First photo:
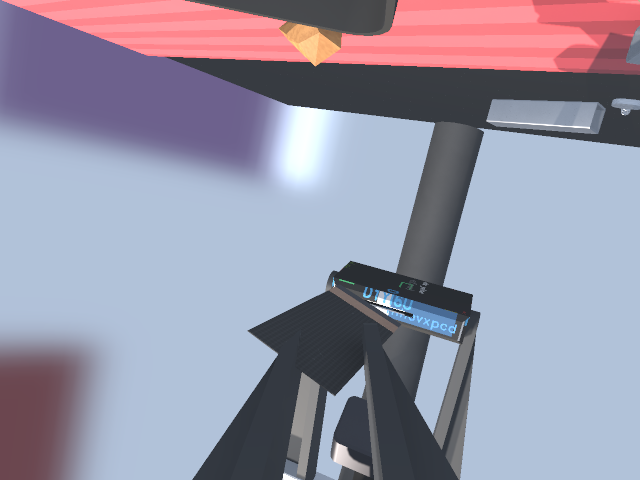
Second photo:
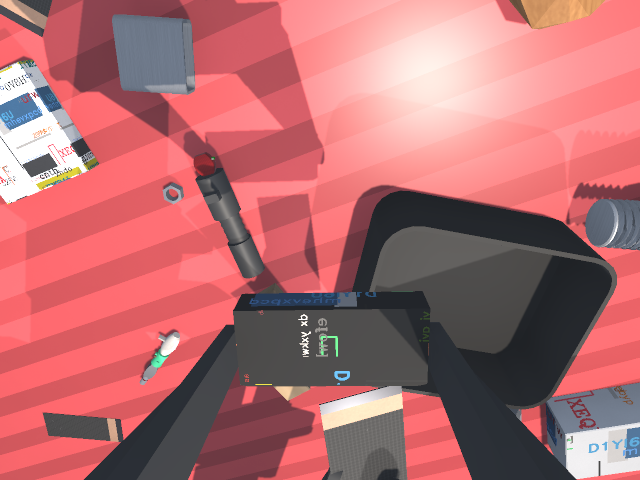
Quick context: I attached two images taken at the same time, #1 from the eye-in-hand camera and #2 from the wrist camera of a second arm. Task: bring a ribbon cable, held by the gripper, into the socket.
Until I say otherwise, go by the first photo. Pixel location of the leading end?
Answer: (369, 304)
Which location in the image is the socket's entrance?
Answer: (377, 305)
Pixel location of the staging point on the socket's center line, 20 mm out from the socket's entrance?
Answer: (362, 328)
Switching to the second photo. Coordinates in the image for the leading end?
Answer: (360, 393)
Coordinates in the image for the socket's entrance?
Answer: (355, 377)
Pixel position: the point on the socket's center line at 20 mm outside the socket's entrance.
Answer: (355, 436)
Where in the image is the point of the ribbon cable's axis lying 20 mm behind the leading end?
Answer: (366, 442)
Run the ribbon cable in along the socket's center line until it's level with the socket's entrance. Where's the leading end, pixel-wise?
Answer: (360, 371)
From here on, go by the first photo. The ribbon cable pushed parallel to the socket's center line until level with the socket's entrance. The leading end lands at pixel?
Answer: (375, 296)
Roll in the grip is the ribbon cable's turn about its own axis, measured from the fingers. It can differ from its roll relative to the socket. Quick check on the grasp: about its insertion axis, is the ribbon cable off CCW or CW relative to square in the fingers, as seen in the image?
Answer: CW
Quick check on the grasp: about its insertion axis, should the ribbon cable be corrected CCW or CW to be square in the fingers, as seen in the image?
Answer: CCW
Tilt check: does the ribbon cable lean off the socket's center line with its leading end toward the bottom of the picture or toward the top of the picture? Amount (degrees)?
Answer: 8.0 degrees down
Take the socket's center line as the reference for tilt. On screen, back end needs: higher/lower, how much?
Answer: Lower, 8.0°
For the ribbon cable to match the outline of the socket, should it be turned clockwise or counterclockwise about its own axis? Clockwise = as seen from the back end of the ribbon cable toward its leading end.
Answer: Counterclockwise
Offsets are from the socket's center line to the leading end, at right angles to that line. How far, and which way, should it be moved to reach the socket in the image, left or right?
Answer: 1 mm right
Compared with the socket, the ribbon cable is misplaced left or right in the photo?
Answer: Left
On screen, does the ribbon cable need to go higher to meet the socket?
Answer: No
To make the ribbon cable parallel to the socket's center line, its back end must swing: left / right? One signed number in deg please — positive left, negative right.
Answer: -3.6
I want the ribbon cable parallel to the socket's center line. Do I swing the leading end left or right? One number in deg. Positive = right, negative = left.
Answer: -3.6
